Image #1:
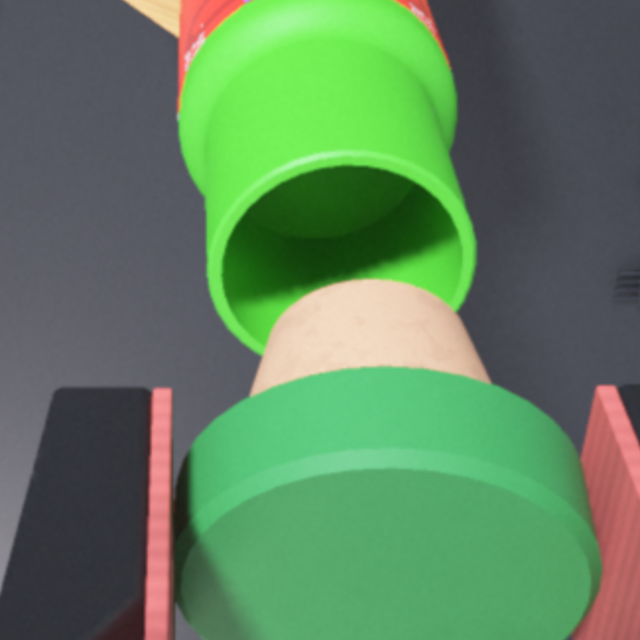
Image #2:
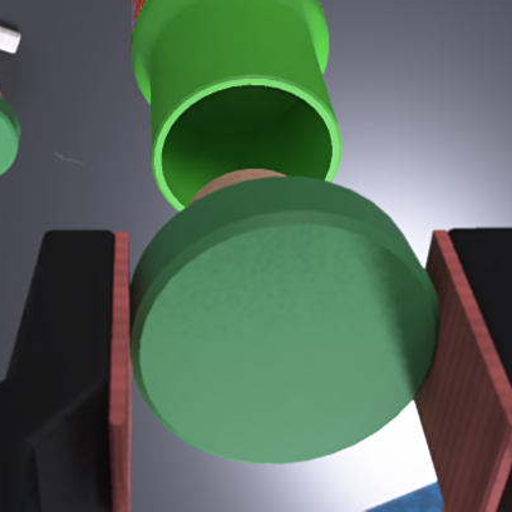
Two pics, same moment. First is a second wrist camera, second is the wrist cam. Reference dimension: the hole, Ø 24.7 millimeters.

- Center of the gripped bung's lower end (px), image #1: [366, 352]
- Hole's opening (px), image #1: [340, 270]
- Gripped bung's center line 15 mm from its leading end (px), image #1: [373, 477]
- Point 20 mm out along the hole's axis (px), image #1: [360, 390]
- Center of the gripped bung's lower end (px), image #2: [249, 231]
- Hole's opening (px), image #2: [246, 158]
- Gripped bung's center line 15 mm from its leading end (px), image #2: [267, 292]
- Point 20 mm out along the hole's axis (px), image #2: [259, 245]
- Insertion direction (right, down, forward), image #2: [0.05, -0.60, 0.80]
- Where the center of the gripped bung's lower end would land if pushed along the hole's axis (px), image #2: [239, 165]
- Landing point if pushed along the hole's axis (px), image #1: [350, 261]

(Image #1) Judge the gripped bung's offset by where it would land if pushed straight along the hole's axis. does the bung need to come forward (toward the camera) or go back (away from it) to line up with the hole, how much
back, 0.9 mm

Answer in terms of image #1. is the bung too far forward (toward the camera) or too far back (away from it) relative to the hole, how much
too far forward, 0.9 mm

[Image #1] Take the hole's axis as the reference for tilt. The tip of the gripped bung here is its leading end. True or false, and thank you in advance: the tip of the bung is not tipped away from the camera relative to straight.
True

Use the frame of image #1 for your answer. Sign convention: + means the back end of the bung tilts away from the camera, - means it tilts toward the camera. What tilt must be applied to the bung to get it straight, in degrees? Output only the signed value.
-8

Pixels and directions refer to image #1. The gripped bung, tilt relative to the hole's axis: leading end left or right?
Right

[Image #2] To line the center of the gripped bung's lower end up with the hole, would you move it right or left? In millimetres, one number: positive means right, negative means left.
1.1
